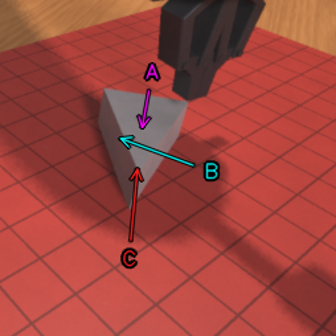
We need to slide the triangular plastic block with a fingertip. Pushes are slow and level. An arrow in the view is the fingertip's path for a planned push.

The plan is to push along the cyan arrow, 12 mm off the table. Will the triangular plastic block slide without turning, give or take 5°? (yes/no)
no
